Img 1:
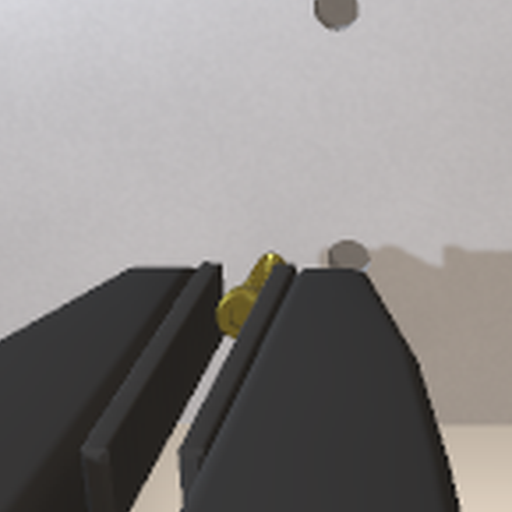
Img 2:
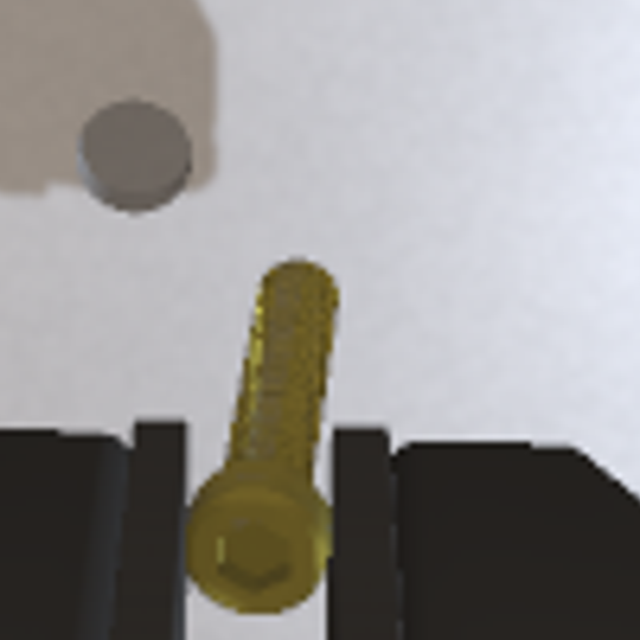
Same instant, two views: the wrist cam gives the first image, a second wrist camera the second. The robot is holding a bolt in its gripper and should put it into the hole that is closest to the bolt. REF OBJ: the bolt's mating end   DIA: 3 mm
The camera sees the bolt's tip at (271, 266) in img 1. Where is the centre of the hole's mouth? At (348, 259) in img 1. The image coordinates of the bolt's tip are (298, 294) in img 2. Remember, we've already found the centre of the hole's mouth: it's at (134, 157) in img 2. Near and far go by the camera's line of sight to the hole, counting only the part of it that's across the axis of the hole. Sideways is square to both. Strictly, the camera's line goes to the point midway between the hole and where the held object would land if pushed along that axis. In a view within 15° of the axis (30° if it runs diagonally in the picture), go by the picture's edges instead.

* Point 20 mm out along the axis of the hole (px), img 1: (316, 341)
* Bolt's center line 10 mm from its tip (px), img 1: (257, 292)
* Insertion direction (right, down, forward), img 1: [0.00, -0.36, 0.93]
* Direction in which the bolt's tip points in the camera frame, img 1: [-0.07, -0.21, 0.97]
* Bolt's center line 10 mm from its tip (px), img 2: (275, 429)
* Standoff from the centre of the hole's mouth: 8 mm
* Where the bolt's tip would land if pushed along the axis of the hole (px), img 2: (298, 225)
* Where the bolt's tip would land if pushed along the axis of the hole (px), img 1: (287, 236)
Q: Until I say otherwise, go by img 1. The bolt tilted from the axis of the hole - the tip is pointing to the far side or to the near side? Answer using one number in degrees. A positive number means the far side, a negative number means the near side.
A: 10
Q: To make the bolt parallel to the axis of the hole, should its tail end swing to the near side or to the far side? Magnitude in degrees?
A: Far side, 10°
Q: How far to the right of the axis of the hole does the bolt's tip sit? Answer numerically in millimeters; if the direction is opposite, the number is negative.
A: -7
